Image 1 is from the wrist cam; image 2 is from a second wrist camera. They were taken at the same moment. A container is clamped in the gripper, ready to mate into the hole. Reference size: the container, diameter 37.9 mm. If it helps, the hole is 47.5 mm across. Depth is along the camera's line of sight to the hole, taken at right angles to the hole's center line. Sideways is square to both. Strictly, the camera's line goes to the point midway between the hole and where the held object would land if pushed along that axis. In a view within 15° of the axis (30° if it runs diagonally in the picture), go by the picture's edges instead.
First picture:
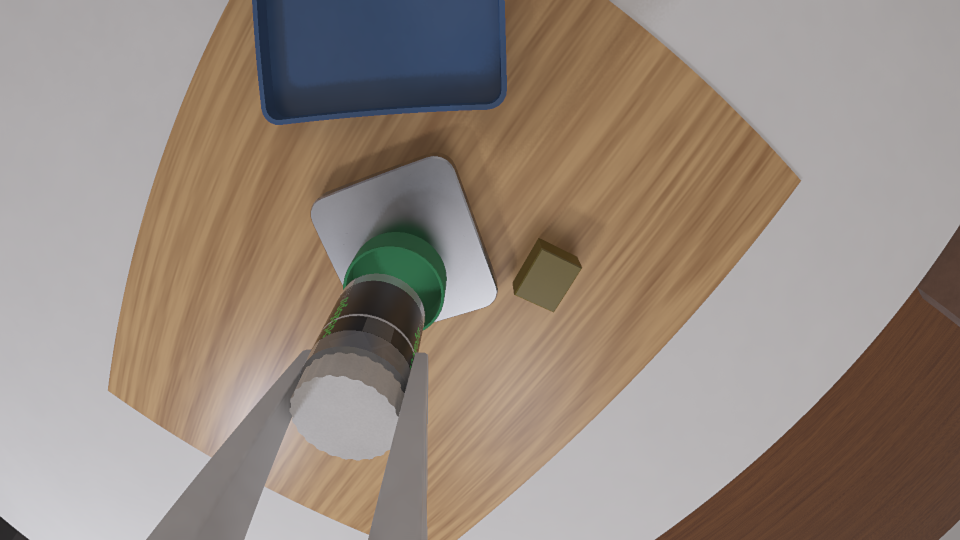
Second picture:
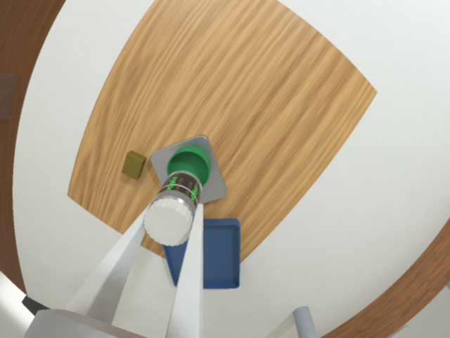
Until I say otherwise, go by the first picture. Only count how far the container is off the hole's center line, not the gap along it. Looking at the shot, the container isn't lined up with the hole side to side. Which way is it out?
Left
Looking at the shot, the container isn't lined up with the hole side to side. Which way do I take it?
Right
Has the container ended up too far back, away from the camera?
No
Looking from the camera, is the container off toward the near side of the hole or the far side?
Near side
